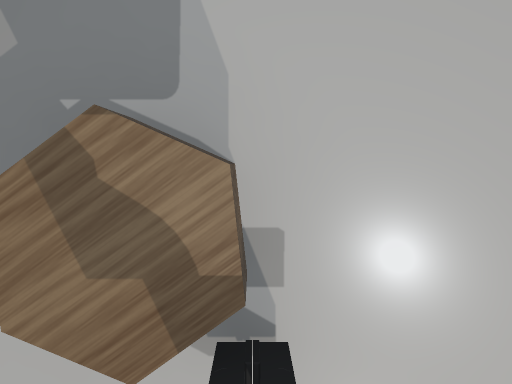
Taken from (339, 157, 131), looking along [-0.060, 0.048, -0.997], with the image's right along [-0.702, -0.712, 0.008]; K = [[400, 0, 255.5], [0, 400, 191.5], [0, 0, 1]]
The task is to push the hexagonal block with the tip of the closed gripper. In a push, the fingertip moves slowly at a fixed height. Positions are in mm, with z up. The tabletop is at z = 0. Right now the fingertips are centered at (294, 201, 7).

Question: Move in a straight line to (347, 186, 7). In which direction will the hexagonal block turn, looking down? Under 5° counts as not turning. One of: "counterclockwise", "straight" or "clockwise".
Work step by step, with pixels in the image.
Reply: The push goes from (252, 355) to (167, 208).
In the image, it goes mostly up.
The center of mass is at (131, 237). Projected to the push's height, it's at (140, 232).
The push's line passes right of the center of mass.
Pushing up, right of the center of mass, turns it counterclockwise.
Answer: counterclockwise

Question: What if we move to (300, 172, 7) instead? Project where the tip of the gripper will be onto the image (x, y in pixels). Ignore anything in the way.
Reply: (305, 283)
